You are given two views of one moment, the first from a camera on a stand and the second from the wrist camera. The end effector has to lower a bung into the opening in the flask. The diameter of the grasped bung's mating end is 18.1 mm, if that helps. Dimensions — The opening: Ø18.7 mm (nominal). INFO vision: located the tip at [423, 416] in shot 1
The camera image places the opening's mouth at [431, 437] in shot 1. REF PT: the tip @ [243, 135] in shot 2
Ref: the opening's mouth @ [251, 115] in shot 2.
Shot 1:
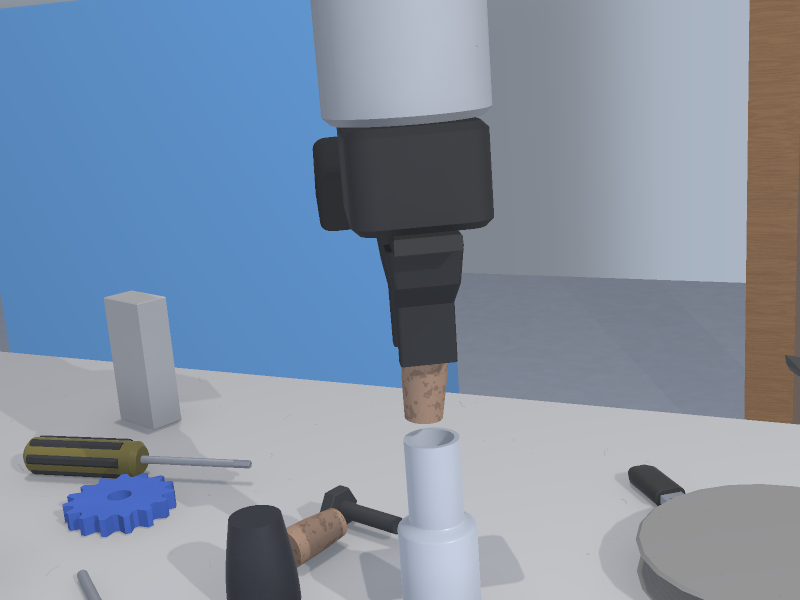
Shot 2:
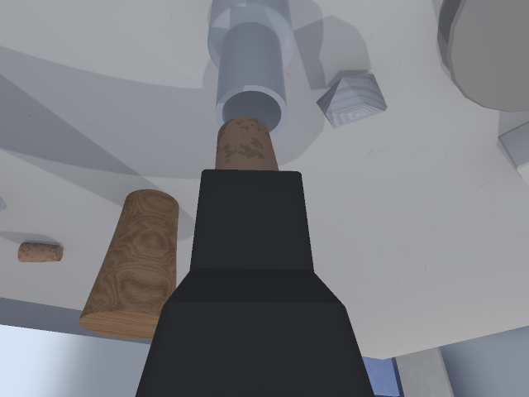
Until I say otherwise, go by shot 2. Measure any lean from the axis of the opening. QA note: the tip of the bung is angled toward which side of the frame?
Left
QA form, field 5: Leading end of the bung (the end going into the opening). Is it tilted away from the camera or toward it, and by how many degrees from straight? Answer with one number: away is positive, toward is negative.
-2°
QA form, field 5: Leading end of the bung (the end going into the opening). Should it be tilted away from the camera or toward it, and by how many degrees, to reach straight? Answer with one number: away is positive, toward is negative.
2°
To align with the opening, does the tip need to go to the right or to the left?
Right
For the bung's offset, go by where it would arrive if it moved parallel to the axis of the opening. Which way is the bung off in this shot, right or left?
It's off to the left.
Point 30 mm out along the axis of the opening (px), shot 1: [426, 366]
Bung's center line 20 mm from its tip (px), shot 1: [424, 369]
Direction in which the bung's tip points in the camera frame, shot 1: [-0.01, 0.96, 0.27]
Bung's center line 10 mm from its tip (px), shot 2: [245, 161]
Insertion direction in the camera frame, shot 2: [-0.01, -0.81, 0.59]
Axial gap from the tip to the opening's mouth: 9.3 mm
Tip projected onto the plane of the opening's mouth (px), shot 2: [243, 115]
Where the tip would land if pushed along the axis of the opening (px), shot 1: [425, 438]
